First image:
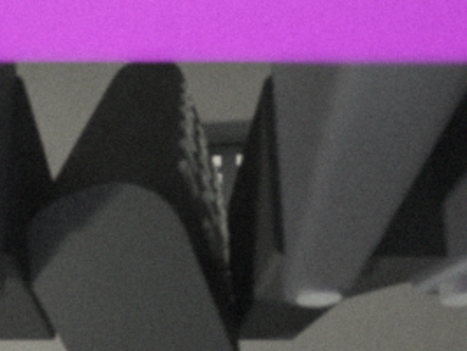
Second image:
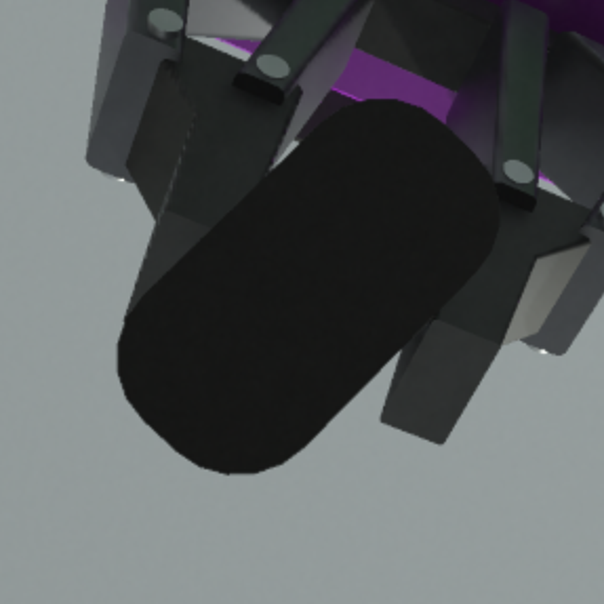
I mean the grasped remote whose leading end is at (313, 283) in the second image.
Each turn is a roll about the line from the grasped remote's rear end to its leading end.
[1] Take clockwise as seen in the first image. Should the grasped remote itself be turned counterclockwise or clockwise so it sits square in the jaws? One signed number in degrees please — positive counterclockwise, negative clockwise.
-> -22
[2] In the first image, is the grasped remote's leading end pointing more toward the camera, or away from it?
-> away
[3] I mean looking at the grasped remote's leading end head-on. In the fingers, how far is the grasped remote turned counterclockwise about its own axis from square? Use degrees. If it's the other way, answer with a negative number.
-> -22
